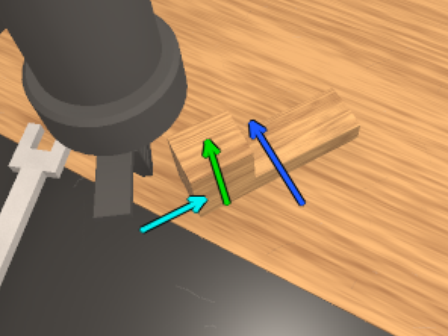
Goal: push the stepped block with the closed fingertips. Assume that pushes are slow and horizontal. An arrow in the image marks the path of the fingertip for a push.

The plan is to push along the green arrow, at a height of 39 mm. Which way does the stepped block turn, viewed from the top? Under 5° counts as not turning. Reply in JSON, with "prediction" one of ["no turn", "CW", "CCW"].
{"prediction": "CW"}

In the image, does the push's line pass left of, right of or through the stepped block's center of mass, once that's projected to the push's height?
Left of it

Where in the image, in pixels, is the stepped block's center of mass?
[248, 152]

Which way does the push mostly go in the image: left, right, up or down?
up

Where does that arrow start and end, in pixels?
From [227, 202] to [207, 142]
